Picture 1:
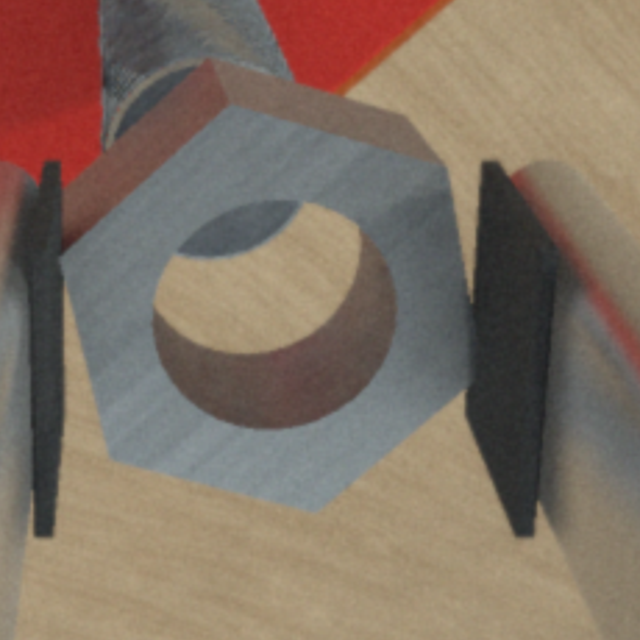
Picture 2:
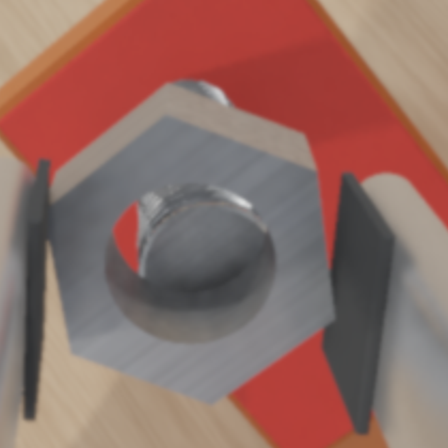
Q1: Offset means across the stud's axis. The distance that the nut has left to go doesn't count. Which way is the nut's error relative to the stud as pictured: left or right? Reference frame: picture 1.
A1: Right

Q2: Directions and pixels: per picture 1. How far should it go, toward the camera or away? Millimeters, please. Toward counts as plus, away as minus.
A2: +8 mm

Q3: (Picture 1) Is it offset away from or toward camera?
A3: Away

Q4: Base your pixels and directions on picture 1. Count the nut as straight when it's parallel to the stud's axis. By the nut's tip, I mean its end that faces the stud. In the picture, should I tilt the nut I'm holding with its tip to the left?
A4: No

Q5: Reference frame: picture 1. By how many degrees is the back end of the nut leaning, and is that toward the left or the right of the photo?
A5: 2°, toward the right.

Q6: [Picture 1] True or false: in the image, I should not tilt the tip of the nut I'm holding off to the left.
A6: True
